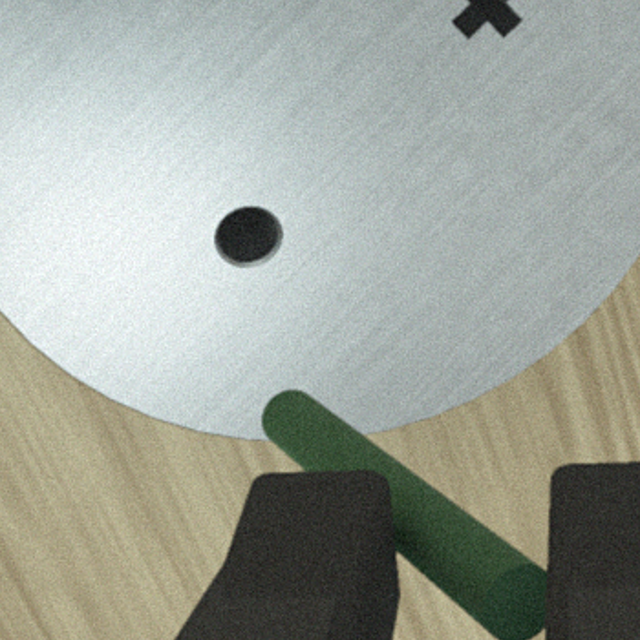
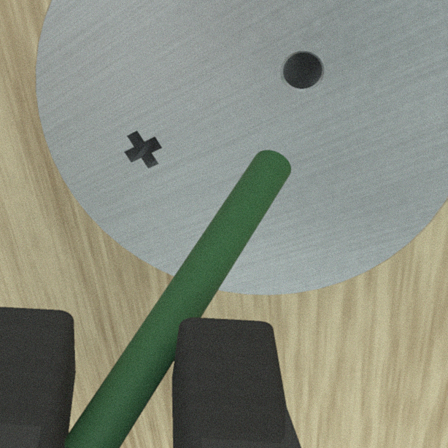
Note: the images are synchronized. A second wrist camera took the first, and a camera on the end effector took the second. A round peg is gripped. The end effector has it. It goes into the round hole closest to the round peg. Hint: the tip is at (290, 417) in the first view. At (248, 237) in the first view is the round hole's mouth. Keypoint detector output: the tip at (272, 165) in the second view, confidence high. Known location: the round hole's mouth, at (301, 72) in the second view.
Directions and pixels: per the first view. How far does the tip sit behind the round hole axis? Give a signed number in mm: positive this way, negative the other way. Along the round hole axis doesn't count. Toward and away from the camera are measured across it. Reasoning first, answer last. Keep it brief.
The first view: tip at (290, 417), round hole at (248, 237)
The second view: tip at (272, 165), round hole at (301, 72)
Let g be the gap along the axis, d the offset away from the first view's camera, and s the offset to the right in the first view
s ≈ -2.6 mm
In the first view it looks 14.3 mm out along the axis: 0.44 g + 0.9 d + 0.02 s = 14.3
In the second view it looks 10.5 mm out along the axis: 0.4 g - 0.82 d + 0.41 s = 10.5
Solving: g = 30.8 mm, d = 0.9 mm
So: +0.9
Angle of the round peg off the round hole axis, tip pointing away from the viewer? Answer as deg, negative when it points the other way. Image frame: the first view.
+11
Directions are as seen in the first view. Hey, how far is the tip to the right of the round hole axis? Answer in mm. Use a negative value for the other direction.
-2.6
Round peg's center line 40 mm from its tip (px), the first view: (508, 594)
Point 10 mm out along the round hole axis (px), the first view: (268, 282)
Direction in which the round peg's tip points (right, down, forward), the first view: [-0.48, -0.16, 0.86]
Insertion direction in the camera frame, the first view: [-0.36, -0.41, 0.84]
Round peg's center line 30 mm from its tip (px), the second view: (145, 361)
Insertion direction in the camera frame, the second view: [0.44, -0.61, 0.66]
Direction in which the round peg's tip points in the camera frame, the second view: [0.55, -0.72, 0.43]
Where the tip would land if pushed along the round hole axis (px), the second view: (319, 65)
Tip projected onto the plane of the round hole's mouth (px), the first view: (226, 255)
